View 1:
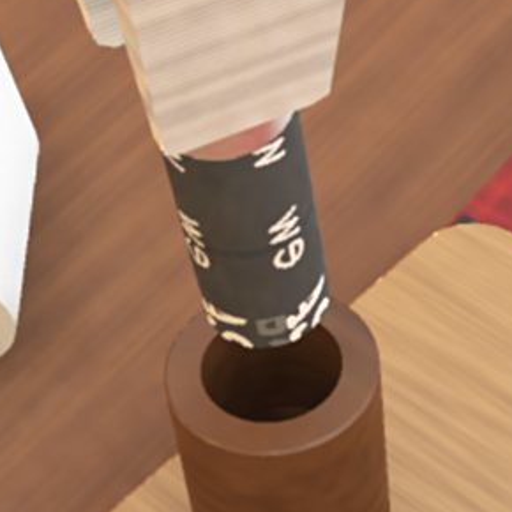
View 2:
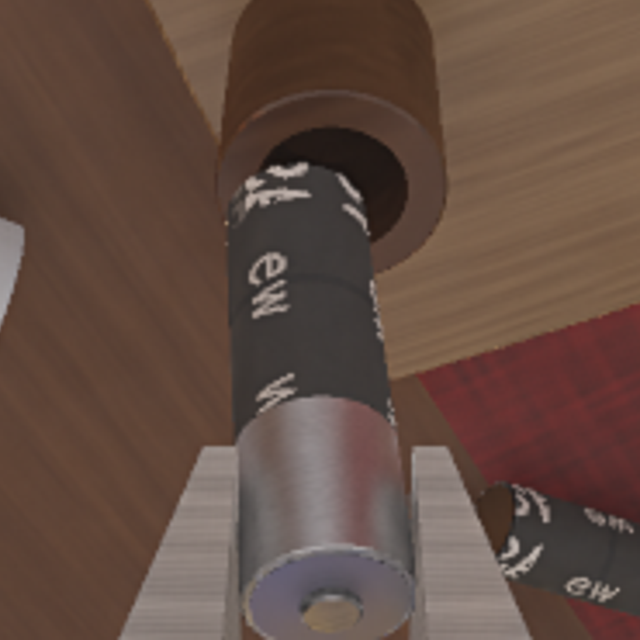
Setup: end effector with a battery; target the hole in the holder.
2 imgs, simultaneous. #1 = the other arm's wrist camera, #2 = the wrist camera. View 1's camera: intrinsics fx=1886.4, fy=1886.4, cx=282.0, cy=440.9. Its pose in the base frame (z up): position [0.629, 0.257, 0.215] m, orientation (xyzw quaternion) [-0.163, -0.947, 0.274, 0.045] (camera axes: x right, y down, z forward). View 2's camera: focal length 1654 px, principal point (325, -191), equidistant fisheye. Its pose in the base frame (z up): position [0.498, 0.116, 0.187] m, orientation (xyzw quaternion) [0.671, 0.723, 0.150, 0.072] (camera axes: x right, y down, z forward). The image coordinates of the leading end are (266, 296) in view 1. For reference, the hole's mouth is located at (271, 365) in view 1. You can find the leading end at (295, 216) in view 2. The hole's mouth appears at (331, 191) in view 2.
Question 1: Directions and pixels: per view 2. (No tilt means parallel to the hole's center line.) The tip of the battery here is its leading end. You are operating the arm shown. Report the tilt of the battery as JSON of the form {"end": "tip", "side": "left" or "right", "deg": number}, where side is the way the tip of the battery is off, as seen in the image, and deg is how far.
{"end": "tip", "side": "left", "deg": 5}
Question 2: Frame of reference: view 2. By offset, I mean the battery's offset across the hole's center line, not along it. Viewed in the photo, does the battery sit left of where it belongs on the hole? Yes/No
Yes
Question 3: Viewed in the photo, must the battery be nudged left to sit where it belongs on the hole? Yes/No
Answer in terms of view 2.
No
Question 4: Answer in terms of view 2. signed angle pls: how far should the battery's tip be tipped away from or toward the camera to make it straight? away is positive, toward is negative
+4°
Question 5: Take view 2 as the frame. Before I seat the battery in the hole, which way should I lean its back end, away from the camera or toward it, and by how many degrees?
Toward the camera, by 4 degrees.
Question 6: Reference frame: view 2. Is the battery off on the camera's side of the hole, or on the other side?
the camera's side
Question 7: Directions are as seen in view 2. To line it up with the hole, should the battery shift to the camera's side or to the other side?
the other side
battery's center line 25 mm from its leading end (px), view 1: (235, 155)
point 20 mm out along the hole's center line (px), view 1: (254, 247)
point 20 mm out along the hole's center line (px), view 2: (330, 305)
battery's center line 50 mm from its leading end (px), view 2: (330, 603)
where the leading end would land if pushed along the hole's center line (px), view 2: (296, 177)
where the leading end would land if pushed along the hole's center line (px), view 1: (272, 338)
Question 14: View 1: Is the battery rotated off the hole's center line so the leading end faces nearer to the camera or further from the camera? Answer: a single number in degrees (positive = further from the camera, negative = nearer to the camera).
6
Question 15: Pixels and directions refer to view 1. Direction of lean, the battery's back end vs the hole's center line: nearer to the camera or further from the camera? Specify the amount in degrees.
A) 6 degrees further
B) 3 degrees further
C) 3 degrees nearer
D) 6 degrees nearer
D
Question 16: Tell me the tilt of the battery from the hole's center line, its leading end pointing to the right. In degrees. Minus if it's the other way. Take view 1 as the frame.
3
